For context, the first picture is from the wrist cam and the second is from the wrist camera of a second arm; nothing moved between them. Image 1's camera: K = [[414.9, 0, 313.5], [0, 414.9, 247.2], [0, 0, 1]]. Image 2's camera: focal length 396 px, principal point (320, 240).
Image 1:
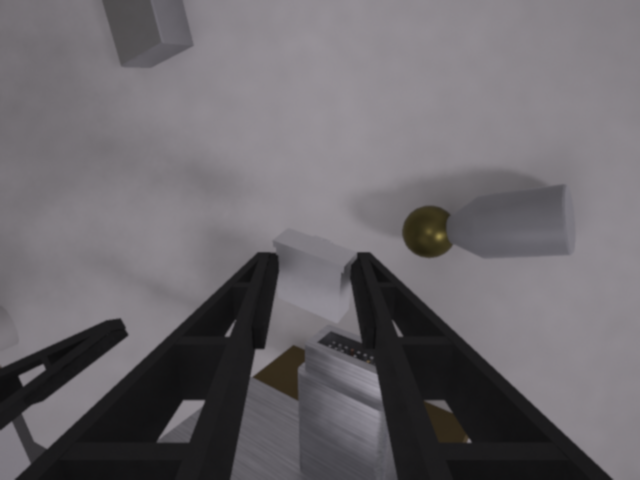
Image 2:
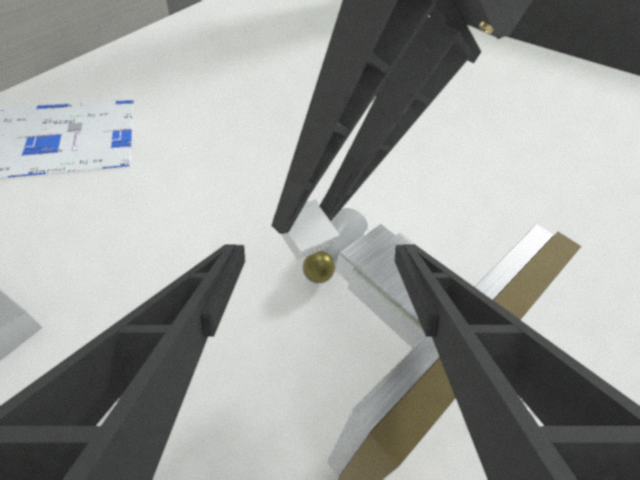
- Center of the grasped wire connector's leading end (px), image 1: (312, 304)
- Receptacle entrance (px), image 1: (353, 348)
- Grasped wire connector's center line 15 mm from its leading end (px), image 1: (313, 260)
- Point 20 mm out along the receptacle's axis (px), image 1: (356, 281)
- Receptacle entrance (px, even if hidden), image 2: (358, 247)
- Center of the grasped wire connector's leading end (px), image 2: (319, 247)
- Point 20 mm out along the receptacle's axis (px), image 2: (324, 218)
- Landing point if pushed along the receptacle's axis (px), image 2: (335, 262)
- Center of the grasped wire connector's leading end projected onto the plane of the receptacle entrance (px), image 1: (312, 333)
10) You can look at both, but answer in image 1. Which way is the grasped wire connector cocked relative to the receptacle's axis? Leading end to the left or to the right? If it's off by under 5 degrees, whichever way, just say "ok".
ok
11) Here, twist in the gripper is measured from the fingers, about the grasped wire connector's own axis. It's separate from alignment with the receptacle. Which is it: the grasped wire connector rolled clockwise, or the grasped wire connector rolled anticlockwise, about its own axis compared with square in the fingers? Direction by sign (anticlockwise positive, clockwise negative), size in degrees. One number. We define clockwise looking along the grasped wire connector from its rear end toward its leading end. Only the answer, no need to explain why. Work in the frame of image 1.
-31
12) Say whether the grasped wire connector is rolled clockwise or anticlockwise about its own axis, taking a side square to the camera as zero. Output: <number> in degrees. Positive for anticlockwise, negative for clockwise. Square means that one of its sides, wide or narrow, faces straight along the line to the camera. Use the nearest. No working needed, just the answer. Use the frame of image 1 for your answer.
-30
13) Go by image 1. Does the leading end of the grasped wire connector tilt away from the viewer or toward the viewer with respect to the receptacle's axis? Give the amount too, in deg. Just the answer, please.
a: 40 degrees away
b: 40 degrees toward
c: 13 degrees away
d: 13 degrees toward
c
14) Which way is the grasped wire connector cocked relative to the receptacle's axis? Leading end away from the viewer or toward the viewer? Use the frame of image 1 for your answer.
Away
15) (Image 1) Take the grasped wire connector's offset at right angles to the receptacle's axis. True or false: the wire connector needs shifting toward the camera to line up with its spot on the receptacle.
True
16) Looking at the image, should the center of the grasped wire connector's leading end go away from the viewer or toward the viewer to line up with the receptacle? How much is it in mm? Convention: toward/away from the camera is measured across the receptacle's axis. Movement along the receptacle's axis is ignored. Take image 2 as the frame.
Away, 7.7 mm
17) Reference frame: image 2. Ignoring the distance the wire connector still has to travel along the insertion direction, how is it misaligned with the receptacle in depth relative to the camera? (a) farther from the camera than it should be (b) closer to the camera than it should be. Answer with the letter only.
b
